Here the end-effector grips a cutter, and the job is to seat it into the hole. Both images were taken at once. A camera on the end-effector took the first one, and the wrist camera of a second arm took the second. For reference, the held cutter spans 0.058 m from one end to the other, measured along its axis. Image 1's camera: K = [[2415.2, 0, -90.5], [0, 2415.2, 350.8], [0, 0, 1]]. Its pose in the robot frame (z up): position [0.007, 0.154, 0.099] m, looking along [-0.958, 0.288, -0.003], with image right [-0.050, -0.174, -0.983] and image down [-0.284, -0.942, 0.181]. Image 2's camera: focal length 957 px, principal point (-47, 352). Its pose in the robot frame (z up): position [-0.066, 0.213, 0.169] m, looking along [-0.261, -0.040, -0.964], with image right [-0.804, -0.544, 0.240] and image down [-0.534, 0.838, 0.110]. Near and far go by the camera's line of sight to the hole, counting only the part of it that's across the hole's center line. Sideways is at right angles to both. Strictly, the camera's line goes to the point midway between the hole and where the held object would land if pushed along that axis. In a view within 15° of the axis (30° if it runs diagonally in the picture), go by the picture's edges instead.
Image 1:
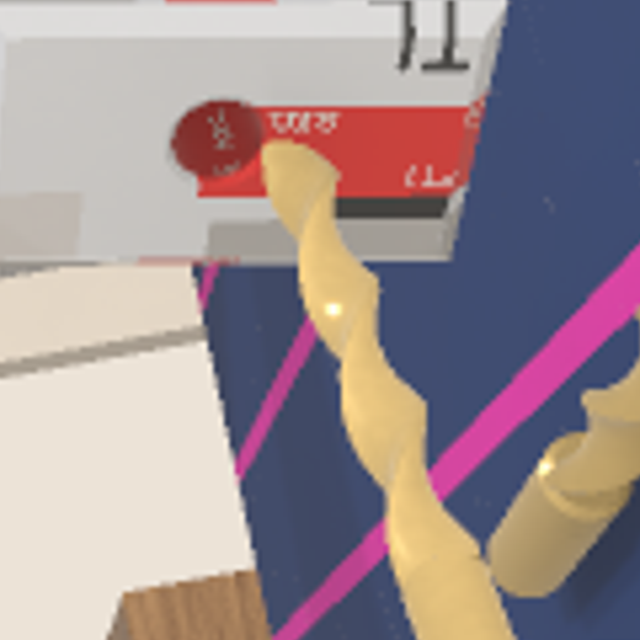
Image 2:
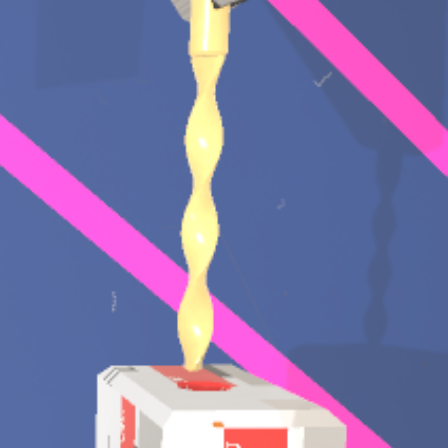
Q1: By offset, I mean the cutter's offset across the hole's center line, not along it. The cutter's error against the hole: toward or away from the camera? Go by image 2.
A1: Away
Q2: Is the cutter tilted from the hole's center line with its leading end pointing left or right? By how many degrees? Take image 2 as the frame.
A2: 0 deg
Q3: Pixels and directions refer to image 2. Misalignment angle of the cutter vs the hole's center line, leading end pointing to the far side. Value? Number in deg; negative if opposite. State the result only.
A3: 0
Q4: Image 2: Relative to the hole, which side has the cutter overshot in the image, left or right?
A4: Left
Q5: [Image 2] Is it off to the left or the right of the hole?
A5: left
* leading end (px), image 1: (293, 157)
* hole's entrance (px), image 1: (219, 143)
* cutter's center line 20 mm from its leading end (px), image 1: (379, 399)
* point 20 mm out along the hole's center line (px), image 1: (296, 379)
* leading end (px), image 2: (193, 368)
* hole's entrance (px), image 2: (203, 386)
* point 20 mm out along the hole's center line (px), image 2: (211, 188)
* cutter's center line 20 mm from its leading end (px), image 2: (202, 177)
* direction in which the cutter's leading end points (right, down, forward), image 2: [-0.01, 0.99, 0.15]
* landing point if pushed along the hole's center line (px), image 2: (192, 379)
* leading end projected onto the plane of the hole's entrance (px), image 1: (289, 144)
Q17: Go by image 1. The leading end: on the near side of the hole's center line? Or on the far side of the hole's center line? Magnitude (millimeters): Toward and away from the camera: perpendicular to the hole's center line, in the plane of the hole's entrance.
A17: 2 mm to the far side
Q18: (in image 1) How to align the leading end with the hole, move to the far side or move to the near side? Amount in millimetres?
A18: 2 mm to the near side
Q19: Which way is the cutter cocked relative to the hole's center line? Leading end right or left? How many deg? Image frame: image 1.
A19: 0 deg
